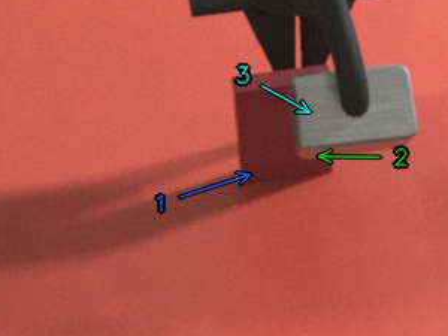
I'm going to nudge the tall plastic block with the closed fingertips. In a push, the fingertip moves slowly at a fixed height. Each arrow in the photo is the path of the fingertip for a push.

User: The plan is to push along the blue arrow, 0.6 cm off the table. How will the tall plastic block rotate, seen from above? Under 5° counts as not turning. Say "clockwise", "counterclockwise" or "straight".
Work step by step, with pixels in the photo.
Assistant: The push goes from [180, 197] to [249, 174].
In the photo, it goes mostly right.
The center of mass is at [283, 126]. Projected to the push's height, it's at [285, 163].
The push's line passes through the center of mass.
Pushing right, through the center of mass, slides it with almost no turn.
Answer: straight
